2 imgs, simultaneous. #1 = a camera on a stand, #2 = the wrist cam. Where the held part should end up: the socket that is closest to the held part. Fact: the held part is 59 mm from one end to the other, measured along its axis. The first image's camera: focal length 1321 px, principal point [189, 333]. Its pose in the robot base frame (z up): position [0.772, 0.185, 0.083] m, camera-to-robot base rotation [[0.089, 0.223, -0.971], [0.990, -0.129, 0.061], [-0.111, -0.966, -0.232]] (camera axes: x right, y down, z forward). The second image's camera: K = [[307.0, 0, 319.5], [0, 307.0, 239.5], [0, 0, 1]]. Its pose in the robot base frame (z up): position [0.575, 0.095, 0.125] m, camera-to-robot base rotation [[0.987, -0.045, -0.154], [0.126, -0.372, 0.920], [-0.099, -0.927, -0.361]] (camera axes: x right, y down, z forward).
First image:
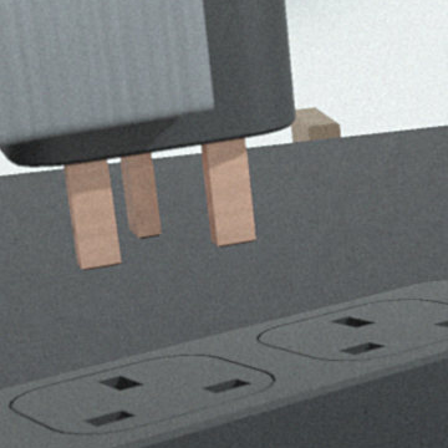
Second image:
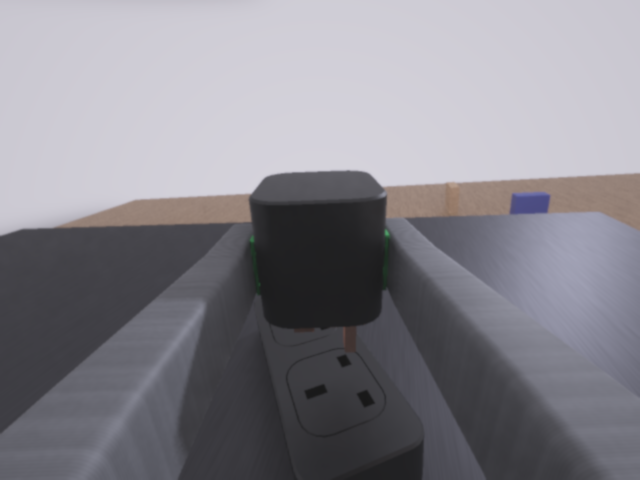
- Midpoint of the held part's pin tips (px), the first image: [154, 242]
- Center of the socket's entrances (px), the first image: [141, 391]
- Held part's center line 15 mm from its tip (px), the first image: [143, 152]
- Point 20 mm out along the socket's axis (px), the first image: [126, 274]
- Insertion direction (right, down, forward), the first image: [0.11, 0.97, 0.23]
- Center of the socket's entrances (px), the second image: [333, 385]
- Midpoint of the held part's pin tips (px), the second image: [323, 329]
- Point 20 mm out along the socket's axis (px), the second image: [328, 346]
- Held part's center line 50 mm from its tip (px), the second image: [318, 209]
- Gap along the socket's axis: 24.3 mm
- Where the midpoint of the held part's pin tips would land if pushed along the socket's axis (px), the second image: [328, 375]
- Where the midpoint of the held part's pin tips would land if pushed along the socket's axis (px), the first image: [171, 383]

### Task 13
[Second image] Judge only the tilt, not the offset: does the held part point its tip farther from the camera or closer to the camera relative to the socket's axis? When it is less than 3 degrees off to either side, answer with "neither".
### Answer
neither

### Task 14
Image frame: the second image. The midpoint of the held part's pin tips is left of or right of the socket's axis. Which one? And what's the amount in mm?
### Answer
Left, 1.4 mm

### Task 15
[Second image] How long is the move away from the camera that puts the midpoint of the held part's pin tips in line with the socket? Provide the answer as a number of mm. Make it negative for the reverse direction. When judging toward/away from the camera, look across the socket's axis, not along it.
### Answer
-5.7

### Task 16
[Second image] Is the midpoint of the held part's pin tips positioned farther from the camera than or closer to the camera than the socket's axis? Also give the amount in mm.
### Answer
Farther, 5.7 mm

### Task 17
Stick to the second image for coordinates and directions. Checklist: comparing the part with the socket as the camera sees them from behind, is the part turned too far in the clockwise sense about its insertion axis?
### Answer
Yes

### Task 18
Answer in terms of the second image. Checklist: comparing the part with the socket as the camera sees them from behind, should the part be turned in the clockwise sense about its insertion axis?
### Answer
No

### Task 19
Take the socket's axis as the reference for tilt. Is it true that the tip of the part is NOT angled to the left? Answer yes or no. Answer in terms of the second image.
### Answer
no

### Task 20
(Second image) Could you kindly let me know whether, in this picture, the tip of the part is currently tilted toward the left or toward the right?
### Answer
The tip is tilted toward the left.

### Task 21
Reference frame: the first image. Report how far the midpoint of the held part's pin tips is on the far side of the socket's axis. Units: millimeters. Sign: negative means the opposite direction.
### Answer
2.6

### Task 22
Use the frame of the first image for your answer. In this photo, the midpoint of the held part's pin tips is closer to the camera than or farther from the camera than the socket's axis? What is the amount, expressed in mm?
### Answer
Farther, 2.6 mm

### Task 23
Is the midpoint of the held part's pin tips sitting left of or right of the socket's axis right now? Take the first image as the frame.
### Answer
Right

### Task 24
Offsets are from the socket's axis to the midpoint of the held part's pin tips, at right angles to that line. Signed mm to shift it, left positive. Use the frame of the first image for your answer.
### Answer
5.2 mm
